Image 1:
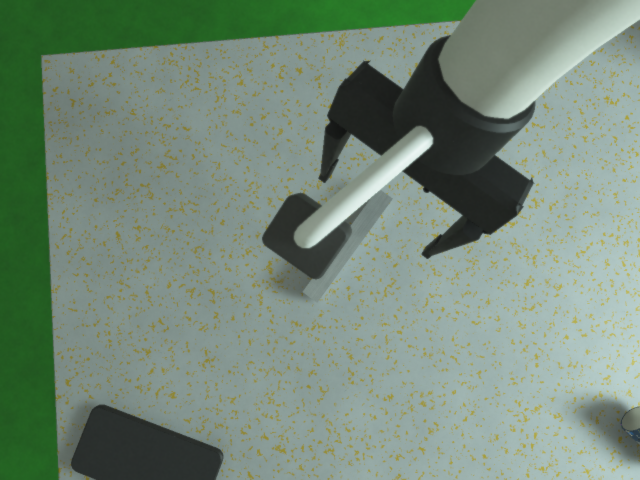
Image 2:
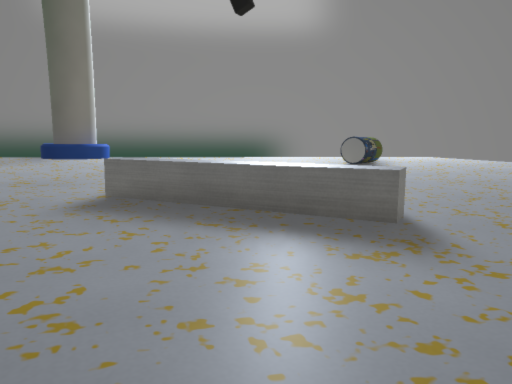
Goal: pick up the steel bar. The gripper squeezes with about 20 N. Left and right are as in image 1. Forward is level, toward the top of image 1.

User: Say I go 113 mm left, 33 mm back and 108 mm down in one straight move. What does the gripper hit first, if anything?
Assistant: The steel bar
